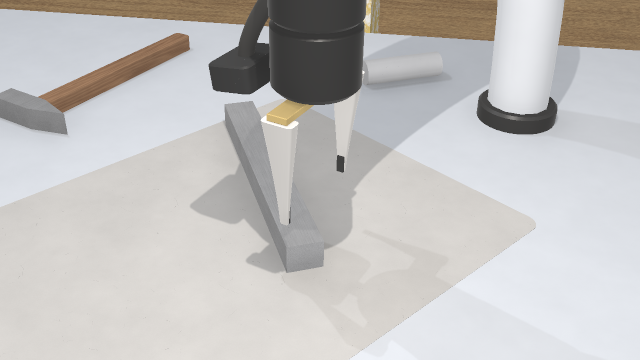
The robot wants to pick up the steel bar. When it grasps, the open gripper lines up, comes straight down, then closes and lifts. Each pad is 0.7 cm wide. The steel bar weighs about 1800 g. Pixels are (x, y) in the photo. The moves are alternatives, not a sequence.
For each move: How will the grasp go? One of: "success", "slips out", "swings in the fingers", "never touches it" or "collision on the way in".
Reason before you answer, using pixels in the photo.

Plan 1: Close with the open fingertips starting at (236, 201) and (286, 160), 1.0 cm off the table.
Way in: clear.
The fingers overlap it by 1.6 cm from their tips.
They meet a corner or a slope.
That's too steep for friction to hold.
Answer: slips out

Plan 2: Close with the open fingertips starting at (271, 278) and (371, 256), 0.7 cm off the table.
Way in: clear.
Between the pads: nothing. They close 0.5 cm to the side of it.
Answer: never touches it
